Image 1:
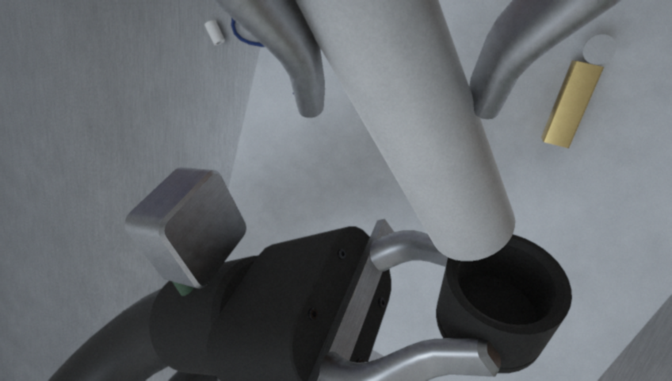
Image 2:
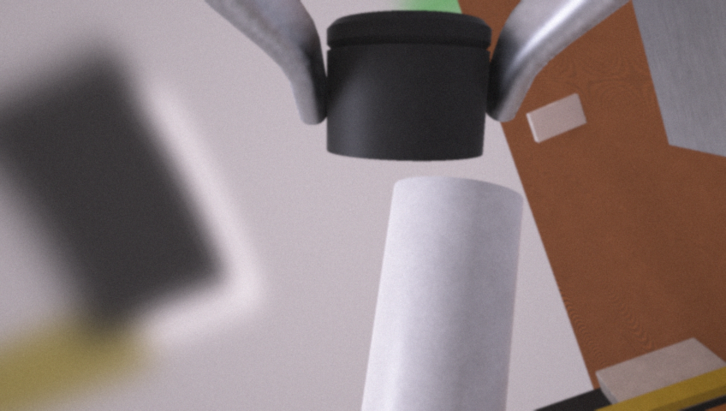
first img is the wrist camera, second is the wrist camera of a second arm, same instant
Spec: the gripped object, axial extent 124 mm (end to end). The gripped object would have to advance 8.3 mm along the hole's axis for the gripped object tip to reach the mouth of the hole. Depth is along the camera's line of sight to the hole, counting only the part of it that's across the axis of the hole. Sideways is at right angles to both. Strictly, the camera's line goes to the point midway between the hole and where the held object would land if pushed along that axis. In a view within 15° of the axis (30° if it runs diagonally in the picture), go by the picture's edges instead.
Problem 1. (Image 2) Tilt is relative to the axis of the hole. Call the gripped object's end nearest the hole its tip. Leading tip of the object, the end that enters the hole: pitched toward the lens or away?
Away
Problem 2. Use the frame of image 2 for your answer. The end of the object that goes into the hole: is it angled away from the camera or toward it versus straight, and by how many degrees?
Away from the camera, 25°
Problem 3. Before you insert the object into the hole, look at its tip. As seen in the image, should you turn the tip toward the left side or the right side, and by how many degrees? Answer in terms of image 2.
The left side, 4 degrees
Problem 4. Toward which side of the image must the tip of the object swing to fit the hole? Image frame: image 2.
Left
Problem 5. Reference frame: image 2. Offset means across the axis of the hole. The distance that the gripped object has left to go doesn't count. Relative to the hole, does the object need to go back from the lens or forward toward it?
Back from the lens, 13.5 mm.
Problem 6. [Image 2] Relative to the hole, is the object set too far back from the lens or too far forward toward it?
Too far forward toward the lens, 13.5 mm.
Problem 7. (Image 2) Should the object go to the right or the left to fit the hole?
It should go to the left.
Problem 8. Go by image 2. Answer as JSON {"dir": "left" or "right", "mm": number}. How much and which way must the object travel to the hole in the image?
{"dir": "left", "mm": 13.5}
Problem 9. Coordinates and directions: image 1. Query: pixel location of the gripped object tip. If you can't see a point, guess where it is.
(471, 225)
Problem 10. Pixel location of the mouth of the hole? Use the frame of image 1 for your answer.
(506, 277)
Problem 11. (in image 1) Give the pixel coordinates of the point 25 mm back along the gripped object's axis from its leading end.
(449, 178)
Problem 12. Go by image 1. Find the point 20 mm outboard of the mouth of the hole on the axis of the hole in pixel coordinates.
(522, 241)
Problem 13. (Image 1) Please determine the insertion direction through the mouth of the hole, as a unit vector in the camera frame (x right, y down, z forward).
[0.05, 0.72, 0.69]
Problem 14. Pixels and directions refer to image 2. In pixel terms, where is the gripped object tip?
(456, 194)
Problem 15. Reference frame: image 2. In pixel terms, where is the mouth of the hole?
(403, 150)
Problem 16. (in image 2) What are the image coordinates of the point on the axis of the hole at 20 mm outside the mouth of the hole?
(401, 223)
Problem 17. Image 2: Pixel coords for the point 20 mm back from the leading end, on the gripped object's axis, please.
(446, 280)
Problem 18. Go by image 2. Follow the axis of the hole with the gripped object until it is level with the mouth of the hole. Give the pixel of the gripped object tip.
(459, 159)
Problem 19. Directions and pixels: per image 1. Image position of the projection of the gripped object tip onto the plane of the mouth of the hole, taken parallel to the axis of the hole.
(467, 240)
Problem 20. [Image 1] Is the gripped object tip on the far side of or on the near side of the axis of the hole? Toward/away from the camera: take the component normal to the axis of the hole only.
Far side
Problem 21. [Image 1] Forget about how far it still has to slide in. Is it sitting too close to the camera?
No
